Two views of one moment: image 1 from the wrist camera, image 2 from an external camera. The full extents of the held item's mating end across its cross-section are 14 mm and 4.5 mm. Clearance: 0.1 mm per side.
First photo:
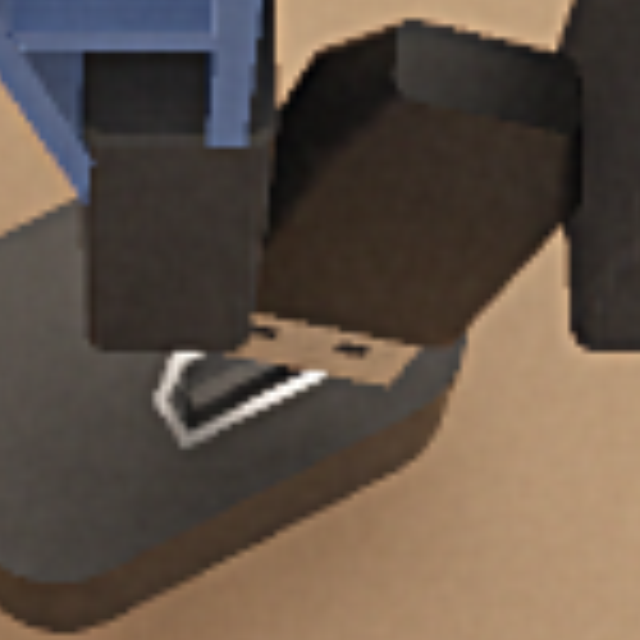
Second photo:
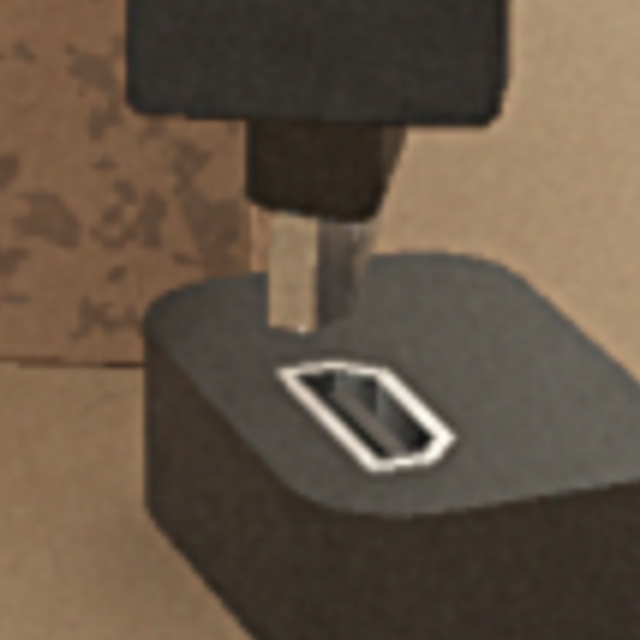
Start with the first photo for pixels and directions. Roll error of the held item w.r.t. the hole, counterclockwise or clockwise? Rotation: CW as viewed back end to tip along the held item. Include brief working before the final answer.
Across its tip, its midline runs from (185, 317) to (386, 357)
Matched to the hole, that would run from (198, 373) to (372, 302)
So it's rolled about 33° clockwise
Final answer: Clockwise
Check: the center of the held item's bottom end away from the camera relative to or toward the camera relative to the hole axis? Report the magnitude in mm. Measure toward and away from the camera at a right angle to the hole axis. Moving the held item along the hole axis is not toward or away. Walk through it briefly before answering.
The first photo: tip at (286, 337), hole at (260, 360)
The second photo: tip at (330, 262), hole at (370, 412)
Let g be the gap along the axis, d the offset away from the first photo's camera, and s the offset to the right in the first photo
s ≈ 1.5 mm
In the first photo it looks 1.7 mm out along the axis: 0.37 g + 0.93 d - 0.01 s = 1.7
In the second photo it looks 8.9 mm out along the axis: 0.92 g - 0.11 d - 0.39 s = 8.9
Solving: g = 10.1 mm, d = -2.2 mm
Final answer: 2.2 mm toward
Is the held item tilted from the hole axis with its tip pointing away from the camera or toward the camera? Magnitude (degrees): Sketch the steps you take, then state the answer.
Tip at (286, 337)
30 mm back along its center line: (464, 108)
If it were straight, that would be at (319, 133)
The difference has a component of 55.5 px away from the camera
At about 16.28 px/mm, that's 55.5 / 16.28 = 3.4 mm
Its back end leans asin(3.4 / 30) = 7° that way, so its tip points toward the camera
Final answer: 7 degrees toward
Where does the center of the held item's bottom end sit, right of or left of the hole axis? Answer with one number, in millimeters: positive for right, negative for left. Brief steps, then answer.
Tip at (286, 337), hole at (260, 360)
Gap along the axis ≈ 10.1 mm
Pushed straight in, it lands at (278, 391)
Its miss has a component of 21.9 px right
Scale that way ≈ 14.34 px/mm
Offset = 21.9 / 14.34 = 1.5 mm
Final answer: 1.5
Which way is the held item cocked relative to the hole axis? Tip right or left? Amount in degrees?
15 degrees left
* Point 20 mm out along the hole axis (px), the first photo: (276, 244)
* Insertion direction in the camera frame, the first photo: [0.00, 0.35, 0.94]
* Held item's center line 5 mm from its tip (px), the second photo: (333, 195)
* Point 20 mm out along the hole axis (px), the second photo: (372, 99)
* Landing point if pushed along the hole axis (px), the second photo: (330, 418)
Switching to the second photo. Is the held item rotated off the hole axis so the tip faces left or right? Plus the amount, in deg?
2 degrees left
